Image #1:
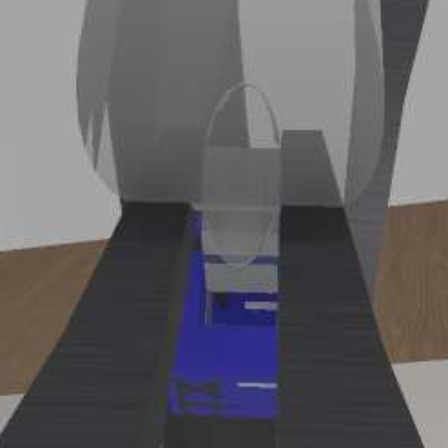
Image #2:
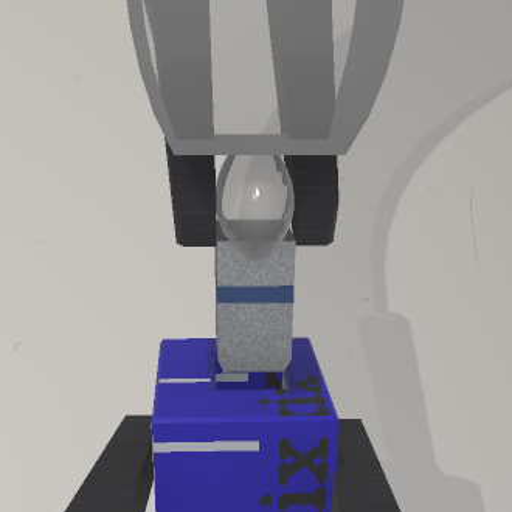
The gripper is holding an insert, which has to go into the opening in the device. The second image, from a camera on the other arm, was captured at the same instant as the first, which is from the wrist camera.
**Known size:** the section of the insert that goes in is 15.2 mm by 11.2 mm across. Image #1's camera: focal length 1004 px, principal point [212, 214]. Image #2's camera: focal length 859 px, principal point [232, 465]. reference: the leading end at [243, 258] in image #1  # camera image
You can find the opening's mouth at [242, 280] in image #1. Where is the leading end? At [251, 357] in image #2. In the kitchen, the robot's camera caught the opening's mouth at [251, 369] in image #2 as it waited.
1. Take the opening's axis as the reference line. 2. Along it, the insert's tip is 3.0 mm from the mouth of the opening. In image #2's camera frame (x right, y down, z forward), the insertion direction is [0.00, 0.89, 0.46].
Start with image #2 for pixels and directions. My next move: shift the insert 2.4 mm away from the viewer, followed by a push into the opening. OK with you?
Yes. It's already straight, so go ahead.
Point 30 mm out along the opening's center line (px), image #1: [239, 175]
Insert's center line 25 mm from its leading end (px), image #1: [241, 169]
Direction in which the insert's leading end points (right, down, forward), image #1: [0.04, 0.55, 0.84]
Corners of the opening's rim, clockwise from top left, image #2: [214, 353], [282, 352], [291, 387], [216, 388]
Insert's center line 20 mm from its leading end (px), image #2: [253, 231]
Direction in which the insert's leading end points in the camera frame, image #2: [0.00, 0.89, 0.46]
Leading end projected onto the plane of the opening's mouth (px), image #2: [251, 375]
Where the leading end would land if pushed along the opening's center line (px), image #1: [244, 267]
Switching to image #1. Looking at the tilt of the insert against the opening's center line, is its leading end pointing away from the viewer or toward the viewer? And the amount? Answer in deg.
0°
